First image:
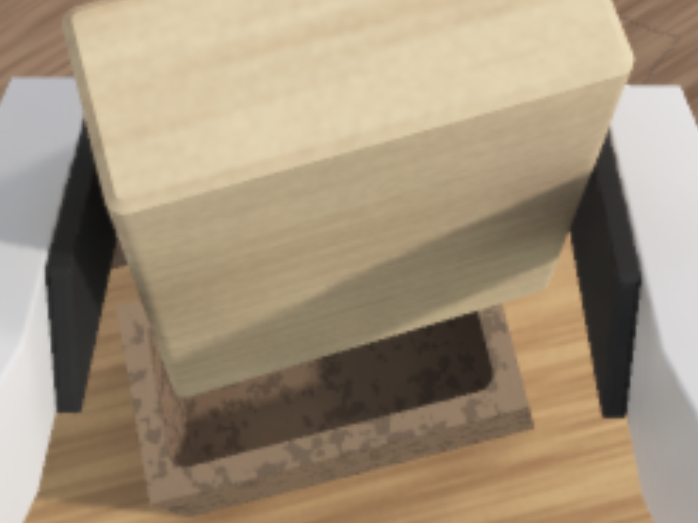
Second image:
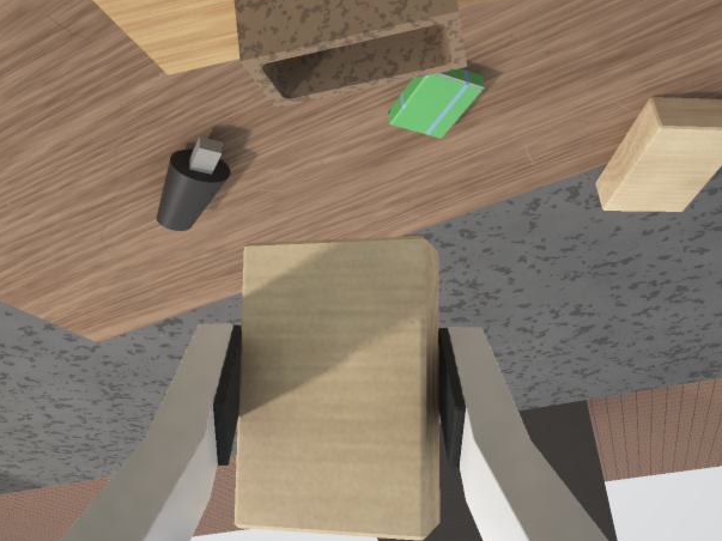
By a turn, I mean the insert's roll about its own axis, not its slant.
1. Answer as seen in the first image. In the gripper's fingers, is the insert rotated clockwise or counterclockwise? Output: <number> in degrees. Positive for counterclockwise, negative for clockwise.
17
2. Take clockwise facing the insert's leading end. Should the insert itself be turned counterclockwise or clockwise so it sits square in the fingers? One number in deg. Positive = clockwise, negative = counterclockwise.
-17
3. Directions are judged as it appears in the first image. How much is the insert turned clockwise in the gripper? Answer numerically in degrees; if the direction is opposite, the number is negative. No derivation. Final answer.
-17
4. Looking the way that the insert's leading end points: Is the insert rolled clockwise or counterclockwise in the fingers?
counterclockwise
